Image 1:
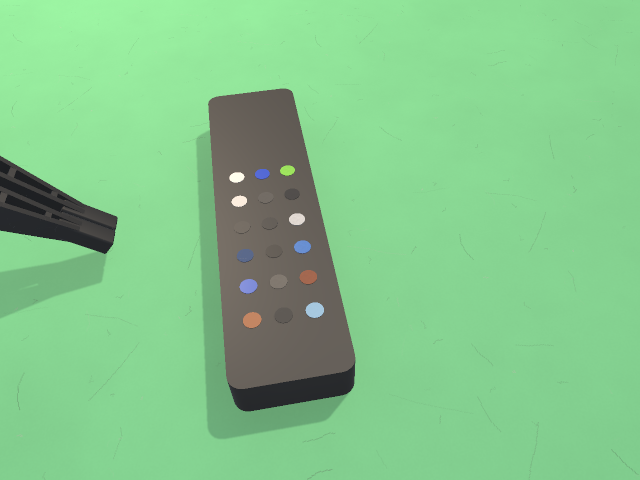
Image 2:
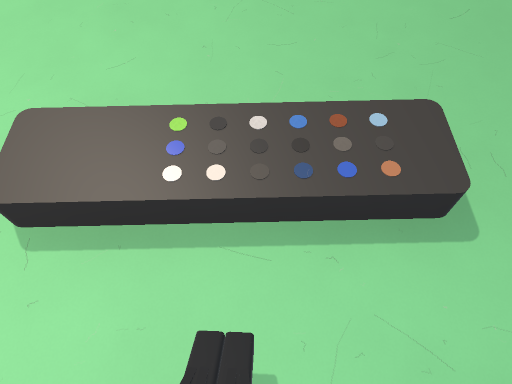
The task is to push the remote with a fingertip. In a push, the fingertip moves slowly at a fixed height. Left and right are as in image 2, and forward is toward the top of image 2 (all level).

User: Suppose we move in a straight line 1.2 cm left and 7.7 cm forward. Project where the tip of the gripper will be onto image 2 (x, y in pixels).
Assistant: [205, 140]

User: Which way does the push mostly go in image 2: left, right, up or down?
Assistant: up

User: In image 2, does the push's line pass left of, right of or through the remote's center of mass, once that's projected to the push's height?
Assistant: Left of it

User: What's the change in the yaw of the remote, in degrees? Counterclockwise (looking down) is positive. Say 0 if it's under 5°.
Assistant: -12

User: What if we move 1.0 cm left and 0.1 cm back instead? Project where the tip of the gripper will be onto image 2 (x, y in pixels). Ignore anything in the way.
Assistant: [191, 347]

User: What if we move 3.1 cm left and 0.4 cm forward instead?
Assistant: [122, 328]

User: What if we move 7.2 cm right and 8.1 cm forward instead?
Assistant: [408, 132]
